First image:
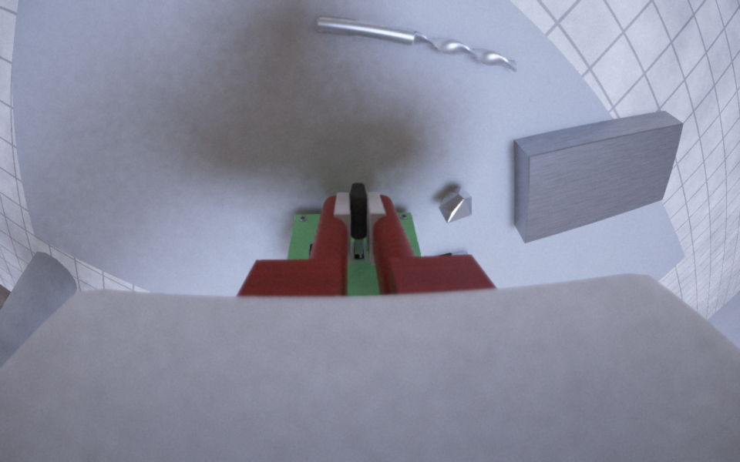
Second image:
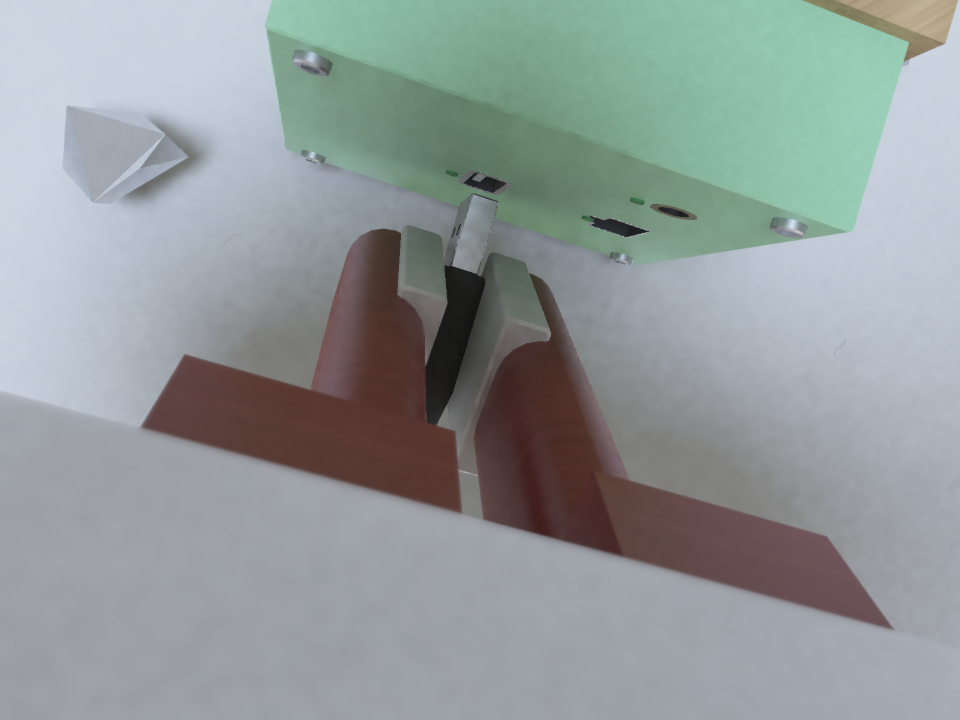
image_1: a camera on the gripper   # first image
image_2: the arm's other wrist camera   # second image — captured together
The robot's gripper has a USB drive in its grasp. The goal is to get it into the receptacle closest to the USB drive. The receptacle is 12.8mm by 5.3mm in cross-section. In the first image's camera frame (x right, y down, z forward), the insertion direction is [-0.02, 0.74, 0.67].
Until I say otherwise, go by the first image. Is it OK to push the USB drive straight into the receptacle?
Yes. It's lined up and straight, so guide it straight in.
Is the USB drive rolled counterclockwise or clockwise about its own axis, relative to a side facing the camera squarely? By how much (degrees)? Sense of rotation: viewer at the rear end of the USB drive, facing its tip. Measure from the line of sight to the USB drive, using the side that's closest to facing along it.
Counterclockwise, 1°
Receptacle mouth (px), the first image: (358, 250)
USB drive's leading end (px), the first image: (358, 246)
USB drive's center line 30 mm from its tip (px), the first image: (358, 201)
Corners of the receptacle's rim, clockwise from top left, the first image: (353, 242), (363, 242), (364, 258), (354, 259)
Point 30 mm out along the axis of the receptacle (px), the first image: (358, 206)
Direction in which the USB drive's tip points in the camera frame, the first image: [-0.02, 0.74, 0.67]
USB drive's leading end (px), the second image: (479, 201)
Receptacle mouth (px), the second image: (484, 183)
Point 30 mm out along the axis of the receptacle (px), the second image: (430, 362)
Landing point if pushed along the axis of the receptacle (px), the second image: (485, 183)
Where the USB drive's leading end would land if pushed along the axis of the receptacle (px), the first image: (358, 250)
